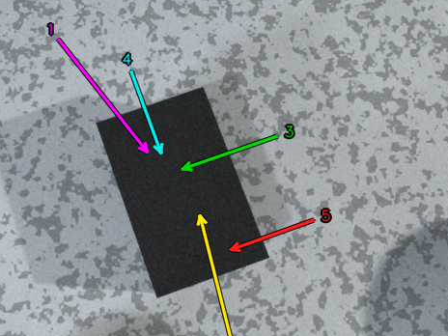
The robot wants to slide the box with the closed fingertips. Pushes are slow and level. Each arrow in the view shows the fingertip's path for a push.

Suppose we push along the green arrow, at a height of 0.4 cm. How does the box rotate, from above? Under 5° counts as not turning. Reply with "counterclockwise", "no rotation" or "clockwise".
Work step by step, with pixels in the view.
The push goes from [276, 136] to [182, 168].
In the view, it goes mostly left.
The center of mass is at [178, 196]. Projected to the push's height, it's at [176, 201].
The push's line passes above the center of mass.
Pushing left, above the center of mass, turns it counterclockwise.
Answer: counterclockwise
